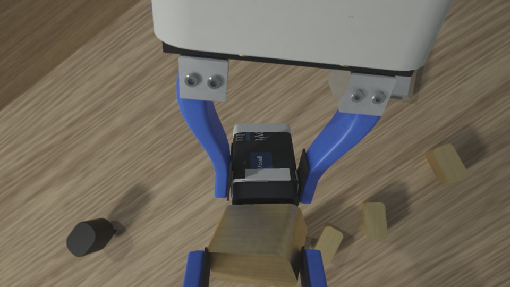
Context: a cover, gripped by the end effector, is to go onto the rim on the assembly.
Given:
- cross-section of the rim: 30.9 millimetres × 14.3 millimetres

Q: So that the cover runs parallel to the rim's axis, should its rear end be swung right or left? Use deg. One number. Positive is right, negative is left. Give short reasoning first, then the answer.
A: Leading end at [265, 219]
20 mm back along its center line: [253, 256]
If it were straight, that would be at [267, 258]
The difference has a component of 13.5 px left
At about 2.45 px/mm, that's 13.5 / 2.45 = 5.5 mm
Its rear end leans asin(5.5 / 20) = 16° that way, so its leading end points right
Answer: +16
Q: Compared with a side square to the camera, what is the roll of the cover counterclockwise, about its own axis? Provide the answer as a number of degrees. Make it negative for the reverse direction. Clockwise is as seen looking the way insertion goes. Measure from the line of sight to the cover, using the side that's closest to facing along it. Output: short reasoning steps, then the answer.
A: Across its leading end, its midline runs from [229, 219] to [304, 219]
Square to the camera, that would run from [227, 206] to [304, 232]
So it's rolled about 29° counterclockwise
Answer: +29
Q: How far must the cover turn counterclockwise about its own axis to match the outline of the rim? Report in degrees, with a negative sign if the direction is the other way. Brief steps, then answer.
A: Across its leading end, its midline runs from [229, 219] to [304, 219]
Matched to the rim, that would run from [227, 211] to [305, 227]
So it's rolled about 18° counterclockwise
Answer: -18
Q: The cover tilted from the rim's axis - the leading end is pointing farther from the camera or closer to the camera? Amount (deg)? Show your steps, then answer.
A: Leading end at [265, 219]
20 mm back along its center line: [253, 256]
If it were straight, that would be at [267, 258]
The difference has a component of 0.6 px closer to the camera
At about 1.42 px/mm, that's 0.6 / 1.42 = 0.4 mm
Its rear end leans asin(0.4 / 20) = 1° that way, so its leading end points farther from the camera
Answer: Farther, 1°
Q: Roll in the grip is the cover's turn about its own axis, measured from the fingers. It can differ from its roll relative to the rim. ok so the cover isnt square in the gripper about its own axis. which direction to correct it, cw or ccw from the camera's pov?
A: cw
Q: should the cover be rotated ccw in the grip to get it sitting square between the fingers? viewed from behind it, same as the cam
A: no
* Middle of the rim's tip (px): [265, 208]
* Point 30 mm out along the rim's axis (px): [267, 265]
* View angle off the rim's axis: 49°
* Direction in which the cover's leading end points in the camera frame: [0.27, -0.58, 0.77]
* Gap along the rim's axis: 6.7 mm
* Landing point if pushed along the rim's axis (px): [264, 208]
